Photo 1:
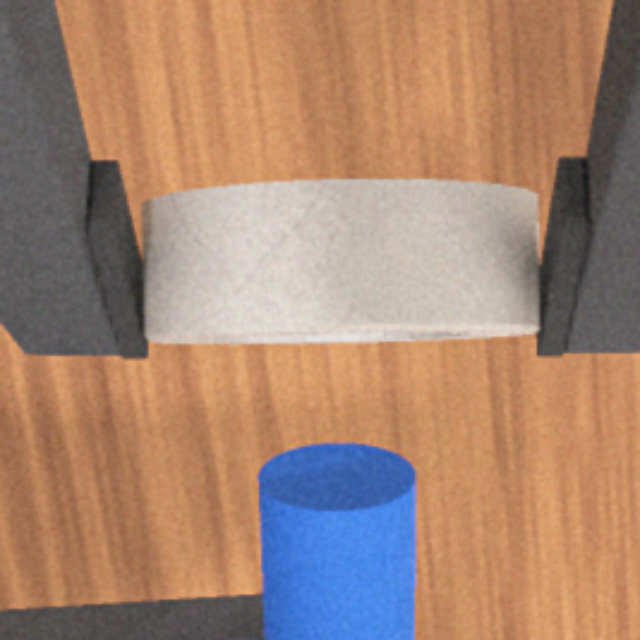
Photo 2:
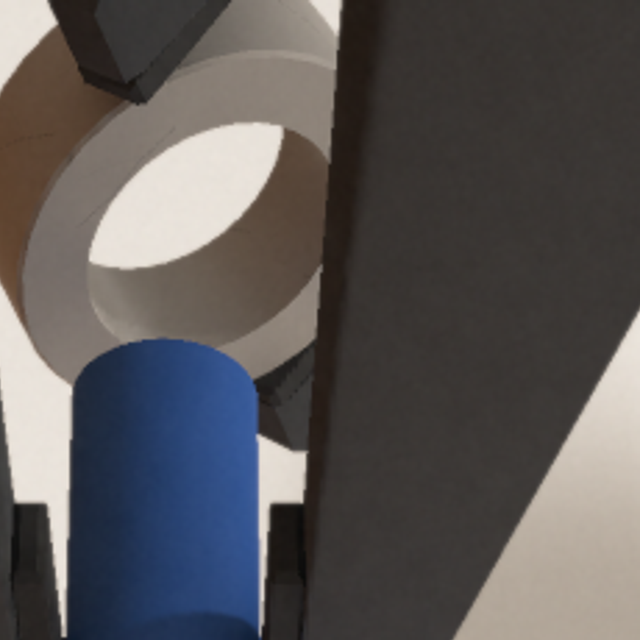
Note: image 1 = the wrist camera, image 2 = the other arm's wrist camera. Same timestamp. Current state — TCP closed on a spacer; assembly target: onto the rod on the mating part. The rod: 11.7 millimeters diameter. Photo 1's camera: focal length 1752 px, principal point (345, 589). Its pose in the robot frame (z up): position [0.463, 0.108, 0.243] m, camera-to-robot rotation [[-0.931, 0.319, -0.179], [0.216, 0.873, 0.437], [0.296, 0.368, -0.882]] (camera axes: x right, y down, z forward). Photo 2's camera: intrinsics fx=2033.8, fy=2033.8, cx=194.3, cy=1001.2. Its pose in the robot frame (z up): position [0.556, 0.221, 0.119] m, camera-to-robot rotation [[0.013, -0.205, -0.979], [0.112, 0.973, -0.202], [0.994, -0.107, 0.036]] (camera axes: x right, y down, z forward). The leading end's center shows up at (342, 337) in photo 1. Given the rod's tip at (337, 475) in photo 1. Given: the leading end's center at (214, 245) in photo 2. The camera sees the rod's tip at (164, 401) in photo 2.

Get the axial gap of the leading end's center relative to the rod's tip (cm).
1.22
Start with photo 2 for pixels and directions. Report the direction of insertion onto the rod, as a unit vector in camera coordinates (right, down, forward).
[0.00, 0.93, -0.38]
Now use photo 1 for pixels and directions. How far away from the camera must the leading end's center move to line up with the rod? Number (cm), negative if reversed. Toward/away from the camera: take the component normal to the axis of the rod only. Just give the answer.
0.32
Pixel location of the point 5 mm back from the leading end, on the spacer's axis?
(341, 264)
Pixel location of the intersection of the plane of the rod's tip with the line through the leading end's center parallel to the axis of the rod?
(344, 494)
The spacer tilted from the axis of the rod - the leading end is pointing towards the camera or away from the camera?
Towards
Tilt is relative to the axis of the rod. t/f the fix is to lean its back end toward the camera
true
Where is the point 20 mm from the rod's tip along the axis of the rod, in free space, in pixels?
(333, 213)
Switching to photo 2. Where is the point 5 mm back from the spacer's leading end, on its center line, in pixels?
(185, 196)
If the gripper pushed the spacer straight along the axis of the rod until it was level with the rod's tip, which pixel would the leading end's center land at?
(215, 397)
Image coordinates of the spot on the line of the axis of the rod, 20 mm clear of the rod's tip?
(166, 157)
